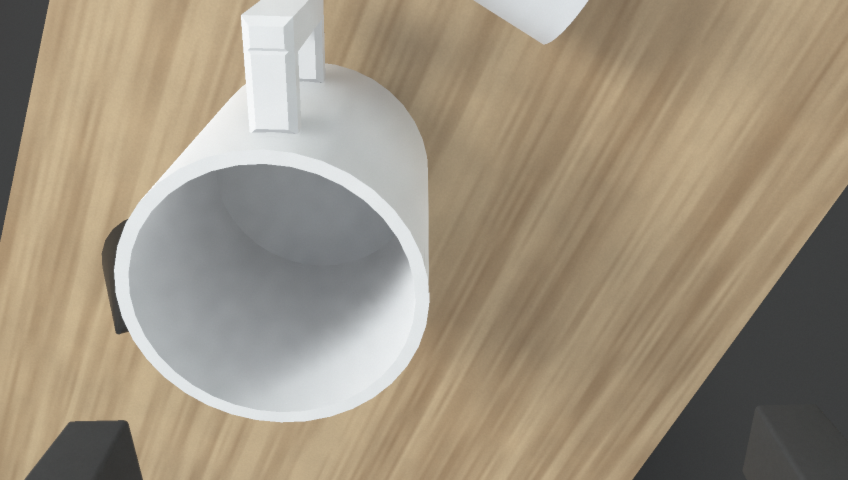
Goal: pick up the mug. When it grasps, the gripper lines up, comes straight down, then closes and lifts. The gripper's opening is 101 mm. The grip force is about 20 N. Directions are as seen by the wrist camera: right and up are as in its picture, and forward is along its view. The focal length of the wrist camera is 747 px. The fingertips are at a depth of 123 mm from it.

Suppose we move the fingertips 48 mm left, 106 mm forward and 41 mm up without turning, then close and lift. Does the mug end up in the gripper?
Yes.

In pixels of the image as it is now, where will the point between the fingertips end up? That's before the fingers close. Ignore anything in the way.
(276, 217)
